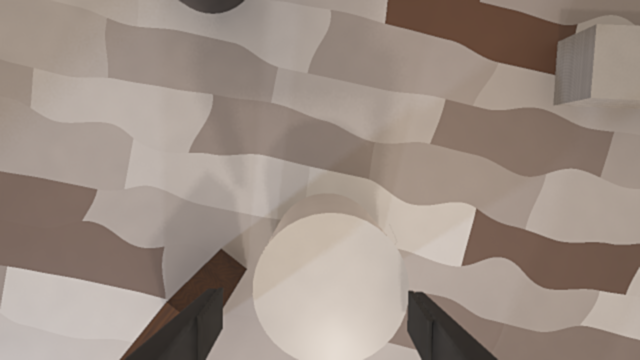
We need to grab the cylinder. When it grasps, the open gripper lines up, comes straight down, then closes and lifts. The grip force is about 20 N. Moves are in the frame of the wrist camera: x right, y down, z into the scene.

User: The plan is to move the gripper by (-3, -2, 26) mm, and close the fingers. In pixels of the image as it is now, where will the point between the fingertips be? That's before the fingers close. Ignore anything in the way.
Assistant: (309, 285)

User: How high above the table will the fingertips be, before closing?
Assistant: 60 mm

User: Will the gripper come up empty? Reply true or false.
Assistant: true
